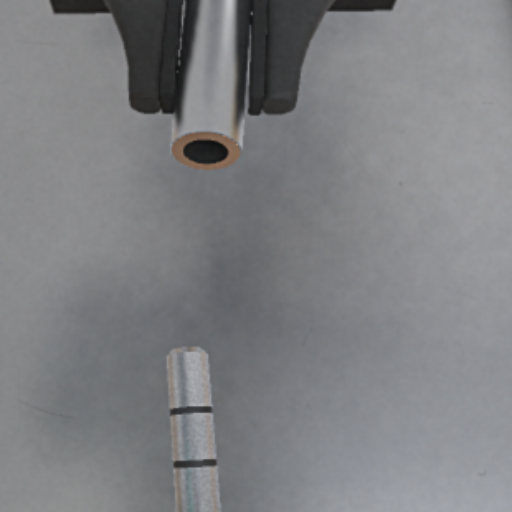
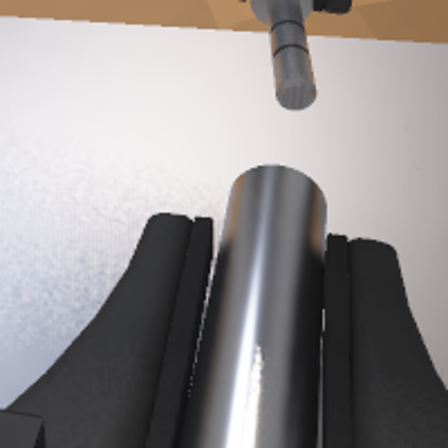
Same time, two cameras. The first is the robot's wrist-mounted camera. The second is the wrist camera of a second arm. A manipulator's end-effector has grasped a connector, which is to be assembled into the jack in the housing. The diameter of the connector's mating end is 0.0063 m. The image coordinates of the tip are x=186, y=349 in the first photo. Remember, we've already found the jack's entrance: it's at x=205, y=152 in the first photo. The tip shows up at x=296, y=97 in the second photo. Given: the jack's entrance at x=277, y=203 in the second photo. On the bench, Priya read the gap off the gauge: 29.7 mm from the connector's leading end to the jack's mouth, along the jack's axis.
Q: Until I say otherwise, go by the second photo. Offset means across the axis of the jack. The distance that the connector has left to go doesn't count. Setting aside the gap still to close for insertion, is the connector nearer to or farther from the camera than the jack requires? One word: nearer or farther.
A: farther
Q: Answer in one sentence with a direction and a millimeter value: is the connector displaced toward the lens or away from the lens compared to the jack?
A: It is displaced 7.6 mm away from the lens.
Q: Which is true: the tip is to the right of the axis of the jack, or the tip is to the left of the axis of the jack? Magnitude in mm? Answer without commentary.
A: 0.9 mm right
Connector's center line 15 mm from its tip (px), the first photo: x=193, y=449
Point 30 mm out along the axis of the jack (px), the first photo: x=189, y=340
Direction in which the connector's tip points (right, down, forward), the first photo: [-0.05, -0.96, 0.26]
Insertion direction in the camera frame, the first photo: [0.10, -0.96, 0.26]
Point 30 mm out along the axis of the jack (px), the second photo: x=295, y=54
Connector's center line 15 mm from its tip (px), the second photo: x=288, y=43
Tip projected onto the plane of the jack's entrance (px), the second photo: x=280, y=254
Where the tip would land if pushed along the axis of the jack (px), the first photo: x=201, y=176
